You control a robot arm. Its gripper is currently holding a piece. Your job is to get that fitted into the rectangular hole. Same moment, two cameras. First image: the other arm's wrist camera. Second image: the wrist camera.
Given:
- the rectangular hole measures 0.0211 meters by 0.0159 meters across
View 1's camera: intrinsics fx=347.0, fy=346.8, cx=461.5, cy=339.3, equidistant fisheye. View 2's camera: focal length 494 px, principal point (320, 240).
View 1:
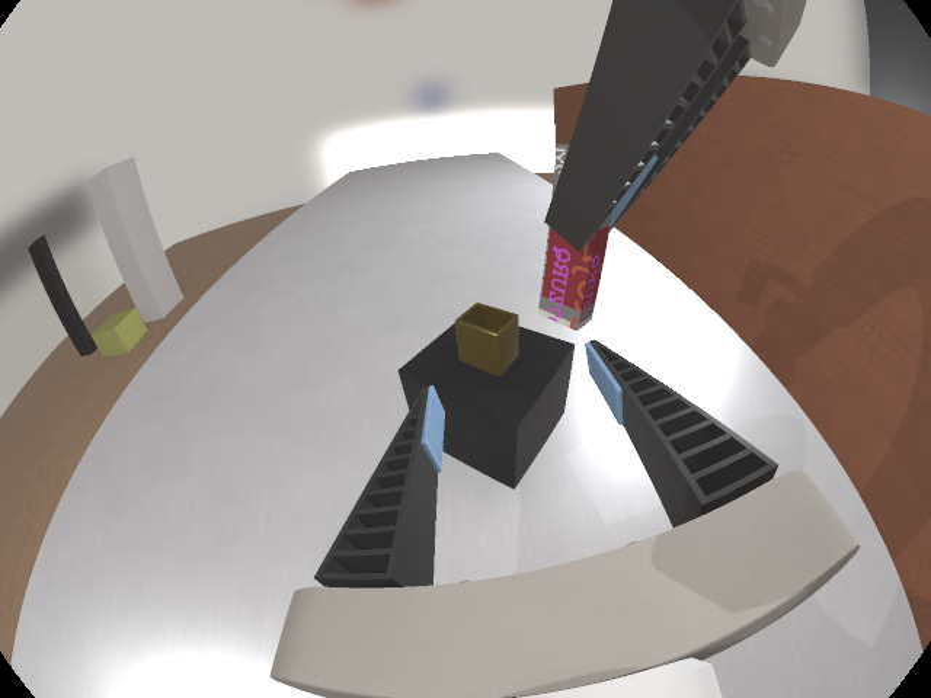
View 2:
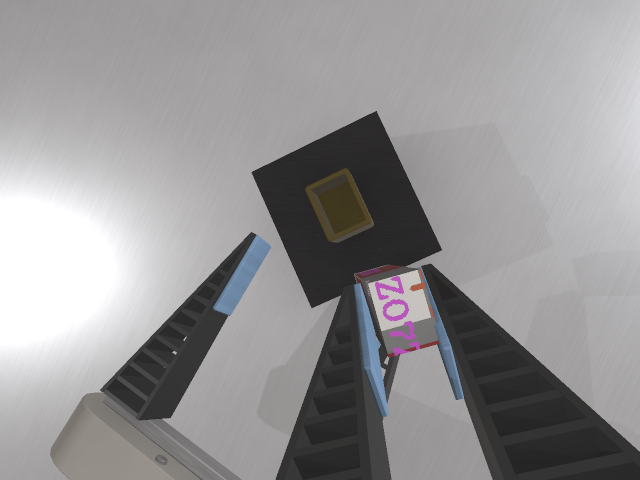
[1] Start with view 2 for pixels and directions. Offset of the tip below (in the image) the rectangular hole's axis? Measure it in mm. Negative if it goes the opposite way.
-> 34.8

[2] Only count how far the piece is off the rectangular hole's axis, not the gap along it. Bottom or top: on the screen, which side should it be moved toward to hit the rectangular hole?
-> top

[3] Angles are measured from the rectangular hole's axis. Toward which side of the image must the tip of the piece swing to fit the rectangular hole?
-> Right

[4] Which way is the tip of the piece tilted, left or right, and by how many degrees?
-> Left, 7.3 degrees

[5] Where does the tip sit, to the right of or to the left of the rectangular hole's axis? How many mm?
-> right, 16.4 mm

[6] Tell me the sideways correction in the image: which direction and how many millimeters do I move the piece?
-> Left, 16.4 mm

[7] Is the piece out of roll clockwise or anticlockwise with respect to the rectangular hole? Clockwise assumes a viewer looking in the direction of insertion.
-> clockwise

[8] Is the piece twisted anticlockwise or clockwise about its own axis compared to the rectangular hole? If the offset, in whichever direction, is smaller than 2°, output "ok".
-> clockwise

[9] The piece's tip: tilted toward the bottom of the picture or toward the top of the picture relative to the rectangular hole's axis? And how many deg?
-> down, 0.4°
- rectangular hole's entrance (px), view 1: (486, 317)
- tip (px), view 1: (564, 316)
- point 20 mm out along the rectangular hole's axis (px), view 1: (484, 280)
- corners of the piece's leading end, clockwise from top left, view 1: (537, 313), (554, 304), (591, 319), (576, 331)
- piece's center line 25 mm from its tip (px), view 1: (574, 259)
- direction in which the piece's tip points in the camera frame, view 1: [-0.02, 0.84, 0.54]
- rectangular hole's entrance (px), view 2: (338, 204)
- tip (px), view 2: (377, 292)
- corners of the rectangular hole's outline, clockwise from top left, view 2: (310, 189), (344, 173), (366, 219), (331, 236)
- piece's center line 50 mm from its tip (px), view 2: (395, 306)
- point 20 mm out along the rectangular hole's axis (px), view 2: (332, 199)
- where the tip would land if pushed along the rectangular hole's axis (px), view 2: (378, 290)
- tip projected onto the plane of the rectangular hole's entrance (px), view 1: (562, 340)

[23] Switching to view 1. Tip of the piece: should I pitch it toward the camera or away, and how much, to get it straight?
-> Away, 4.9°
